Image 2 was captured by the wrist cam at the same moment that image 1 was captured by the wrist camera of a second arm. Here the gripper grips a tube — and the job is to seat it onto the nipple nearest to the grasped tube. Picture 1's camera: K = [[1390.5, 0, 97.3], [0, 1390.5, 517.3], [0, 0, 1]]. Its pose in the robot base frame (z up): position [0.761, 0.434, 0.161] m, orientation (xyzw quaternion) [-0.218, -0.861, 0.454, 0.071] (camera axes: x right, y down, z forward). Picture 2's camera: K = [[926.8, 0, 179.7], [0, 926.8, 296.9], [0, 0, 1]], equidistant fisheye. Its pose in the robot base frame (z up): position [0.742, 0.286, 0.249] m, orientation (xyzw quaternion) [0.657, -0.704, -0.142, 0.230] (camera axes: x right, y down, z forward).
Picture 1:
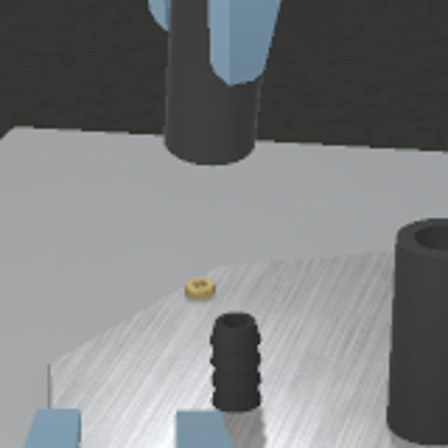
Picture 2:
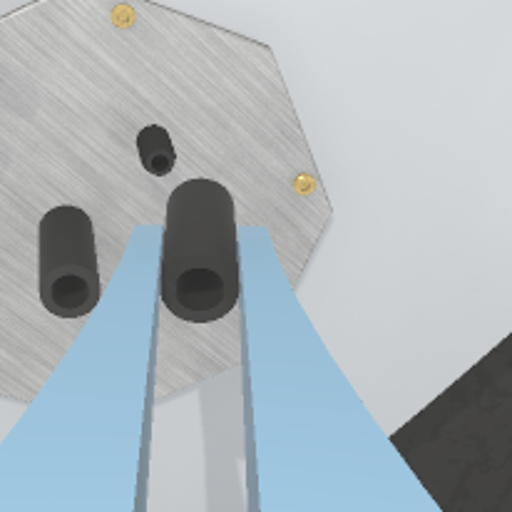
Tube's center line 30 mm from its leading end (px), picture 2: (199, 288)
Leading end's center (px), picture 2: (200, 208)
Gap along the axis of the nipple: 27 mm
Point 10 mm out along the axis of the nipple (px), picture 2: (165, 180)

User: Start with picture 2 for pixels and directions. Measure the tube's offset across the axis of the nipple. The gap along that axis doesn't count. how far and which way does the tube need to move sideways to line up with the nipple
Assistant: 5 mm left
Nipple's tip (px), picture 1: (235, 321)
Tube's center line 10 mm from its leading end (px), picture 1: (213, 78)

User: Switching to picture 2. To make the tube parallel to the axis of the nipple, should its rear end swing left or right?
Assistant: Right
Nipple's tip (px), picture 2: (160, 163)
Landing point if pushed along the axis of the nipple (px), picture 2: (181, 157)
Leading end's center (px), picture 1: (209, 144)
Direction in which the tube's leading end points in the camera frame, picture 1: [-0.01, 0.73, 0.68]
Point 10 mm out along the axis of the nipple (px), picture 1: (233, 261)
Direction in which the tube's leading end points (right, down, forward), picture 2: [0.02, -0.53, 0.85]
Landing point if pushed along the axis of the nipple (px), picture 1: (214, 311)

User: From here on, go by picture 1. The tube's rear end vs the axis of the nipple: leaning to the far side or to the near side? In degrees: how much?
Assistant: Near side, 8°

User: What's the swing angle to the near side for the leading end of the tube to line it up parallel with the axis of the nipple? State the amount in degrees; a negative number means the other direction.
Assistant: 8
